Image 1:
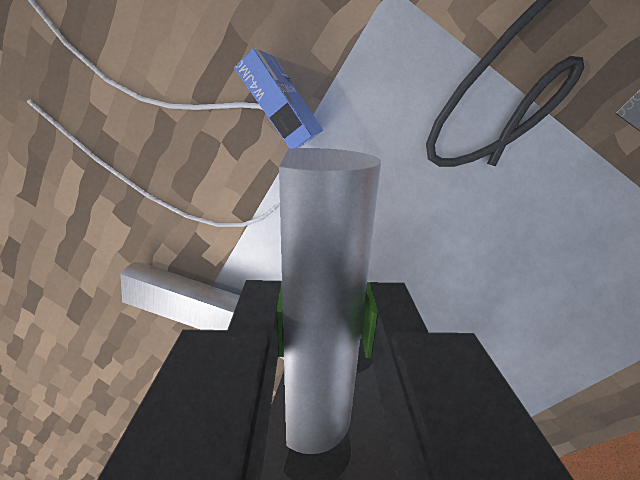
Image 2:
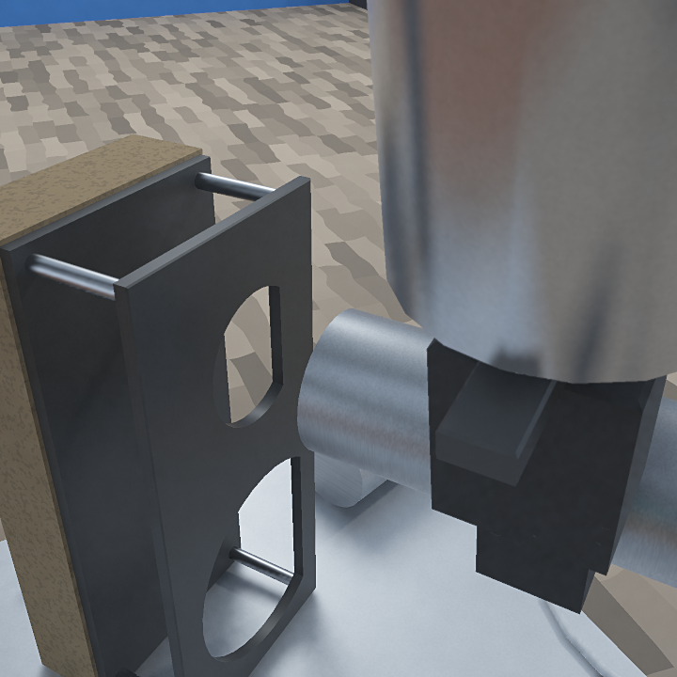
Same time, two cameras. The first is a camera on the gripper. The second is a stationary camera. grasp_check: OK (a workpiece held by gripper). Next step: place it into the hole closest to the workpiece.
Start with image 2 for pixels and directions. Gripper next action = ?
Turn the workpiece 12 deg clockwise, as seen from its rear end. Move the workpiece 0.9 mm down in the image and 1.6 mm closer to the camera. Then push it straight in.
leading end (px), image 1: (311, 411)
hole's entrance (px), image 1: (313, 442)
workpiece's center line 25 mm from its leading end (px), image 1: (312, 376)
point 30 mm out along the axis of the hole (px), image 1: (315, 404)
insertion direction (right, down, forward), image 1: [-0.03, 0.90, 0.43]
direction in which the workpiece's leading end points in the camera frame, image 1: [-0.03, 0.90, 0.43]
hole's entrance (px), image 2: (258, 357)
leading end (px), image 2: (337, 380)
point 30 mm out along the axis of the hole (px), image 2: (354, 389)
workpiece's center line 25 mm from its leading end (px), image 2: (423, 408)
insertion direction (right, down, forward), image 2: [-0.87, -0.26, 0.42]
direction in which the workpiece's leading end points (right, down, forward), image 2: [-0.87, -0.26, 0.42]
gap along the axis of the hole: 23.8 mm
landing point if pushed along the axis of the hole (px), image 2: (261, 355)
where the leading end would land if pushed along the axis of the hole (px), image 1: (310, 441)
